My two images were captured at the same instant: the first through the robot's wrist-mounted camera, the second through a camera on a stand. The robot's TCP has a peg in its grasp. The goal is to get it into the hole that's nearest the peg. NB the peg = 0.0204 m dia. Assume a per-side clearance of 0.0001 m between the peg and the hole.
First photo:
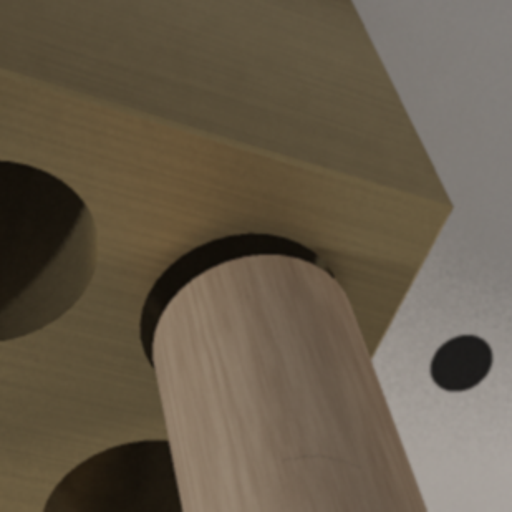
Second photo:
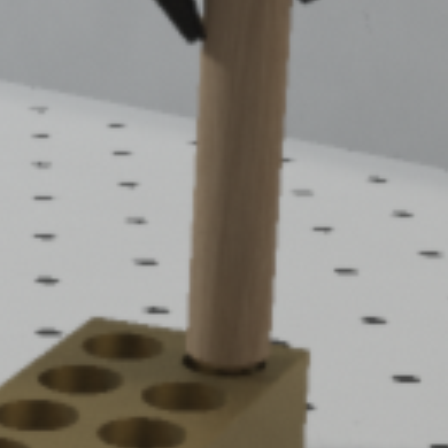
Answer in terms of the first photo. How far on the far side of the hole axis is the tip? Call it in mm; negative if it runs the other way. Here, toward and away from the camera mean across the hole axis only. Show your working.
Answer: The first photo: tip at (252, 328), hole at (242, 318)
The second photo: tip at (227, 358), hole at (223, 362)
Let g be the gap along the axis, d the offset away from the first photo's camera, and s the offset to the right in the first photo
s ≈ 0.7 mm
In the first photo it looks 1.3 mm out along the axis: 0.58 g + 0.82 d = 1.3
In the second photo it looks 1.1 mm out along the axis: 0.94 g - 0.32 d + 0.1 s = 1.1
Solving: g = 1.3 mm, d = 0.7 mm
=> 0.7
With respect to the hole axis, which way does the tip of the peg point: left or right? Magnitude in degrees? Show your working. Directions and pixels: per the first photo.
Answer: Tip at (252, 328)
20 mm back along its center line: (286, 450)
If it were straight, that would be at (284, 449)
The difference has a component of 1.5 px right
At about 11.01 px/mm, that's 1.5 / 11.01 = 0.1 mm
Its back end leans asin(0.1 / 20) = 0° that way
=> 0°
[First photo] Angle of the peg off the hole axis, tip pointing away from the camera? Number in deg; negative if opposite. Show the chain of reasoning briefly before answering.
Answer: Tip at (252, 328)
20 mm back along its center line: (286, 450)
If it were straight, that would be at (284, 449)
The difference has a component of 1.5 px away from the camera
At about 8.35 px/mm, that's 1.5 / 8.35 = 0.2 mm
Its back end leans asin(0.2 / 20) = 1° that way, so its tip points toward the camera
=> -1
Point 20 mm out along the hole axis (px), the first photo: (274, 438)
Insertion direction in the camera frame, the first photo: [-0.33, -0.44, 0.84]
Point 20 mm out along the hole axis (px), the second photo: (227, 284)
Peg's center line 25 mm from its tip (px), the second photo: (233, 260)
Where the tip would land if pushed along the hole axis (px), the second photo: (227, 363)
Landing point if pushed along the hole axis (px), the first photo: (250, 321)
